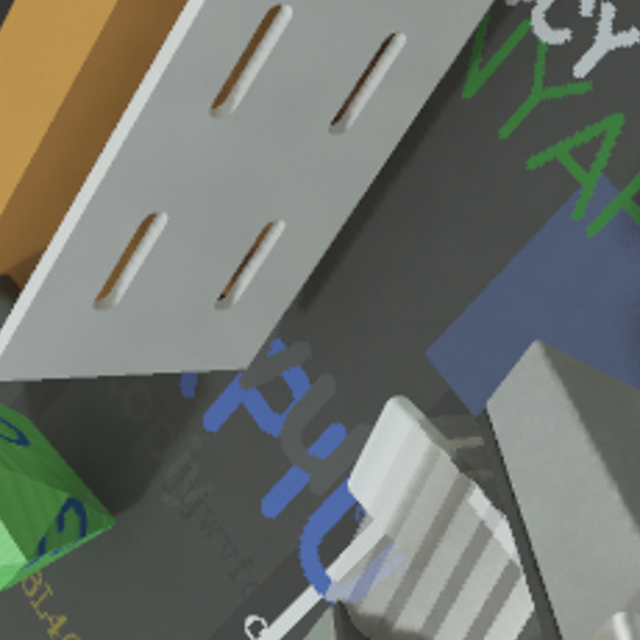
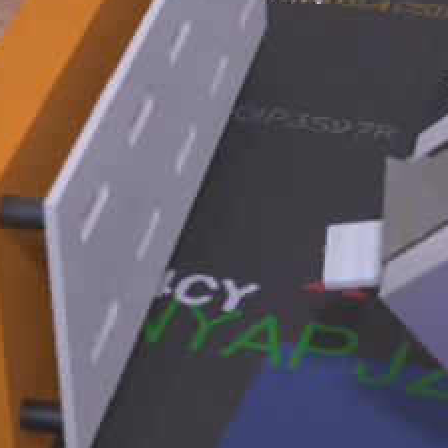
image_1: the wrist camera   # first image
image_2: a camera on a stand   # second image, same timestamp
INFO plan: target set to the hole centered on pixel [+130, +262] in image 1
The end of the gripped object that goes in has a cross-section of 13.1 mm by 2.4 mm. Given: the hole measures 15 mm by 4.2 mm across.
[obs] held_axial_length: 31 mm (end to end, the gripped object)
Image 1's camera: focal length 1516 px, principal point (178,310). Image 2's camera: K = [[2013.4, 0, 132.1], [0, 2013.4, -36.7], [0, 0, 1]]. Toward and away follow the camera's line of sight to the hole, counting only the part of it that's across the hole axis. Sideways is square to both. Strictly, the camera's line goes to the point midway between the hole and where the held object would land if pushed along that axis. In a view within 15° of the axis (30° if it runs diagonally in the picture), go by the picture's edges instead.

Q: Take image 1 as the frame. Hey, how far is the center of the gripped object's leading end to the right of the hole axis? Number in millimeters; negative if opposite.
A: 7
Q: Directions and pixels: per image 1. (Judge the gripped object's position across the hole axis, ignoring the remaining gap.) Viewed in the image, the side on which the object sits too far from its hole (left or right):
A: Right
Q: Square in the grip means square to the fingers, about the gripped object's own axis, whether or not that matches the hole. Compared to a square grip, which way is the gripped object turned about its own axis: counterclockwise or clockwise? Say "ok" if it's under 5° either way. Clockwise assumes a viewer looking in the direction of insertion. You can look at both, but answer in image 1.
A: Counterclockwise
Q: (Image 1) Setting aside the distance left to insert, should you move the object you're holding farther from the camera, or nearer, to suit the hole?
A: Nearer
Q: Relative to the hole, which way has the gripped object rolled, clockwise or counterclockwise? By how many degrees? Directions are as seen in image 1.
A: 8° counterclockwise
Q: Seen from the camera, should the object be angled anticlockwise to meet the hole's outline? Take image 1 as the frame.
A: No
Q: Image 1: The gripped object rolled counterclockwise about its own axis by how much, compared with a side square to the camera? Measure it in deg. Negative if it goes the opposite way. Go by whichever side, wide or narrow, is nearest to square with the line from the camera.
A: 36
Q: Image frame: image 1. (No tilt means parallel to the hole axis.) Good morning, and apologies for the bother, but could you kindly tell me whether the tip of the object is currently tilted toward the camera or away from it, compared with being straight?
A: Away
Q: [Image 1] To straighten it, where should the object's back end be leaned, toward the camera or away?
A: It should be leaned away from the camera.
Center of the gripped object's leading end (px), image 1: (375,441)
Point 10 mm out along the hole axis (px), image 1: (178,317)
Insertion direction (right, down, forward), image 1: [-0.57, -0.65, 0.51]
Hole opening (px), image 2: (95,208)
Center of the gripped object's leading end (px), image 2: (327,257)
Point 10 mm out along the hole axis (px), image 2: (158,213)
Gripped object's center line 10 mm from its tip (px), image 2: (392,251)
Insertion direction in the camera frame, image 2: [-0.97, -0.06, 0.25]
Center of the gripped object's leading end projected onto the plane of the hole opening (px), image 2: (105,236)
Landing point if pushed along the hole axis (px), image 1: (188,239)
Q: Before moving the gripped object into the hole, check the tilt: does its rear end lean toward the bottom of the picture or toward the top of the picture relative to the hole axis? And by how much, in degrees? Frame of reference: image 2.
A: 11° up
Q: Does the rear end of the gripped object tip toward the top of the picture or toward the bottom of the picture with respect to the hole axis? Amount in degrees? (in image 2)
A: 11° up
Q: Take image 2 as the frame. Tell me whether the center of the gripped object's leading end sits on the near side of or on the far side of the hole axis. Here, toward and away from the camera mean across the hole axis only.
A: Far side
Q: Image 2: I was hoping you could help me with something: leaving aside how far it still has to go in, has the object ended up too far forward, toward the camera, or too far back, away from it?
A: back
